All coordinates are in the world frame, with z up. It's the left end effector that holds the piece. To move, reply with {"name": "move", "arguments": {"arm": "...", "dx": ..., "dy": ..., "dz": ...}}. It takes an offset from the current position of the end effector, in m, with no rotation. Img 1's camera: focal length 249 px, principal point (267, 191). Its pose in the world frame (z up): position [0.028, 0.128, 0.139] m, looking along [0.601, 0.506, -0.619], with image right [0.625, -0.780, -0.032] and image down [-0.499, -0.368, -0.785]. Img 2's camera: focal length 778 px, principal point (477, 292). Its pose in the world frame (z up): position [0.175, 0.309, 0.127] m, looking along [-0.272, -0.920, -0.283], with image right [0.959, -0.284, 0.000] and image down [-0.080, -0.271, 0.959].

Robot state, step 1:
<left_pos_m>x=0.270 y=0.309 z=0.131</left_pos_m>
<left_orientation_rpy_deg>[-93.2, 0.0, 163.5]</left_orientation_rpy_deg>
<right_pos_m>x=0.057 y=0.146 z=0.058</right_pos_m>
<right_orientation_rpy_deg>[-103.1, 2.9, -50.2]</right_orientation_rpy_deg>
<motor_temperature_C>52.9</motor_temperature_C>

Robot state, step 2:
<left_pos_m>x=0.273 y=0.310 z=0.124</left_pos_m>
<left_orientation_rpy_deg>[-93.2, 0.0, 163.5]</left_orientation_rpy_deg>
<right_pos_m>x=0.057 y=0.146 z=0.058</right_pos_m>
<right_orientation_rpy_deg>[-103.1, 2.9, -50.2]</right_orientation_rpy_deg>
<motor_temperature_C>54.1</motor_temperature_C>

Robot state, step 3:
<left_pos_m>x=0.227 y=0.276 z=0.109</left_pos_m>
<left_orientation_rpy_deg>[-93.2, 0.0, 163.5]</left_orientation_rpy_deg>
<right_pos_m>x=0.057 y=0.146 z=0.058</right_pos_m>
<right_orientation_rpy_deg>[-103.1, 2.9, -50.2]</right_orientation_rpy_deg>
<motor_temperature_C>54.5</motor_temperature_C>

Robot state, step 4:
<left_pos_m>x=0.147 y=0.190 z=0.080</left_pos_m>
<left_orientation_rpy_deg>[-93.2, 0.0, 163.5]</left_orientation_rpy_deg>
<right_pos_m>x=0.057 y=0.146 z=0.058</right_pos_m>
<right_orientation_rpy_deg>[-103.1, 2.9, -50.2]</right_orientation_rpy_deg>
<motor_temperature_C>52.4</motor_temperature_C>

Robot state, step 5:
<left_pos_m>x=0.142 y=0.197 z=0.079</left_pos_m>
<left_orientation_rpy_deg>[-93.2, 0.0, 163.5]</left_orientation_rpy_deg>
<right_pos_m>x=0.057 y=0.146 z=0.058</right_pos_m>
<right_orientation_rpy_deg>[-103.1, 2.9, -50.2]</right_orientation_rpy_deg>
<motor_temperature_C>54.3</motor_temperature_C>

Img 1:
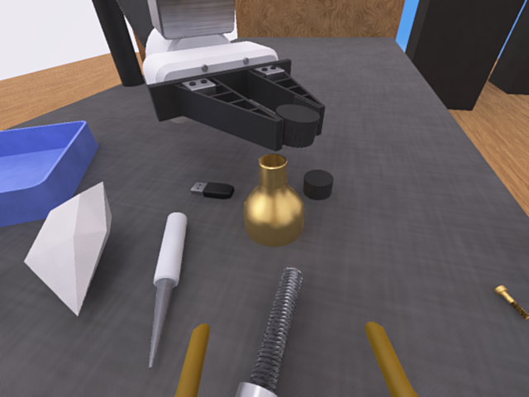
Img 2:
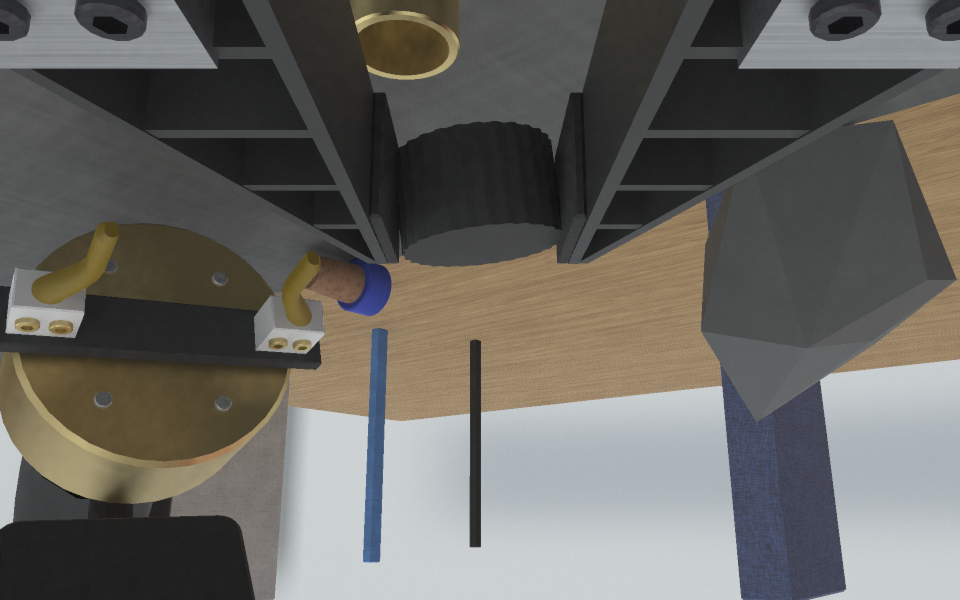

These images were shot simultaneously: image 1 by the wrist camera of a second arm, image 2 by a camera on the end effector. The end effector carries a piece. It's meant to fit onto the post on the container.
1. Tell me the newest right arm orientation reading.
[-103.1, 2.9, -50.2]
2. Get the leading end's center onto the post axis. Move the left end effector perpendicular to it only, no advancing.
{"name": "move", "arguments": {"arm": "left", "dx": -0.009, "dy": 0.009, "dz": 0.000}}
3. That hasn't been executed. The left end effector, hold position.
{"name": "move", "arguments": {"arm": "left", "dx": 0.000, "dy": 0.000, "dz": 0.000}}
